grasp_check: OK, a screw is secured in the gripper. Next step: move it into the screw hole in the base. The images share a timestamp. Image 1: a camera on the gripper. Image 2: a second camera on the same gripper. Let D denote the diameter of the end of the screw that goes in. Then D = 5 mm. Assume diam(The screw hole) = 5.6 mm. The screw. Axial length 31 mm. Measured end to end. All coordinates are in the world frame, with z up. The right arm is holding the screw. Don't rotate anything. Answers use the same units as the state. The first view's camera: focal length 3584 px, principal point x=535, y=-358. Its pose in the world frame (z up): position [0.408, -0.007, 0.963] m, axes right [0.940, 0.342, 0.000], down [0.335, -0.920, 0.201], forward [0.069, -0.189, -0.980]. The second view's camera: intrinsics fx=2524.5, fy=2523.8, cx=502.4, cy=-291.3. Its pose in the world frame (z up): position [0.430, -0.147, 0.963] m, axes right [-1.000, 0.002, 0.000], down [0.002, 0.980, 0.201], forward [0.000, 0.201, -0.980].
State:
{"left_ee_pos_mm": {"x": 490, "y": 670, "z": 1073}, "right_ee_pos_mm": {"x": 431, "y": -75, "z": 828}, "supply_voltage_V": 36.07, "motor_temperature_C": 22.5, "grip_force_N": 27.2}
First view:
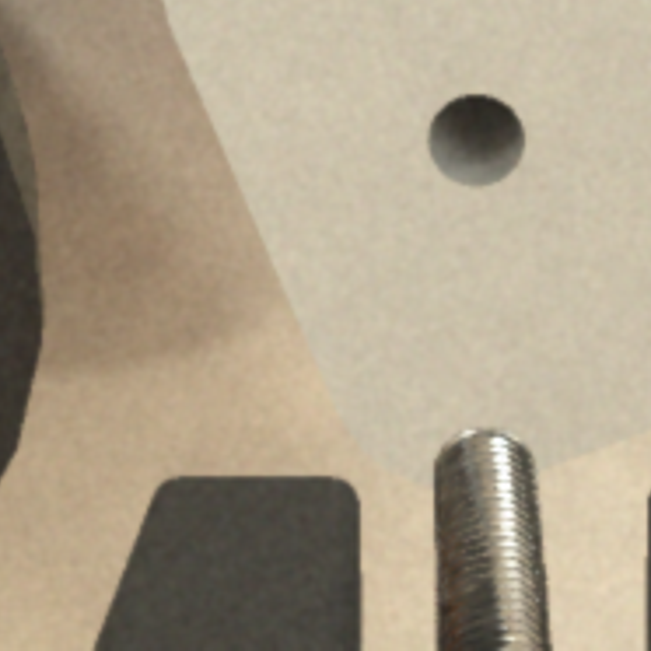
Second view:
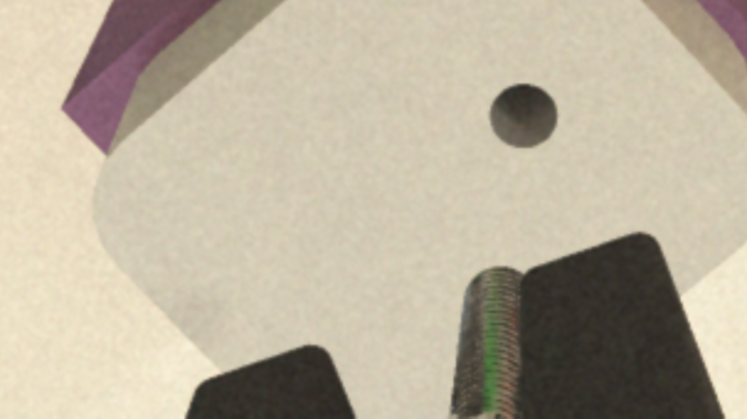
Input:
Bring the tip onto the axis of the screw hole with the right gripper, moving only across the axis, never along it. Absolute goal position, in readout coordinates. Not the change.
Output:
{"x": 429, "y": -73, "z": 828}
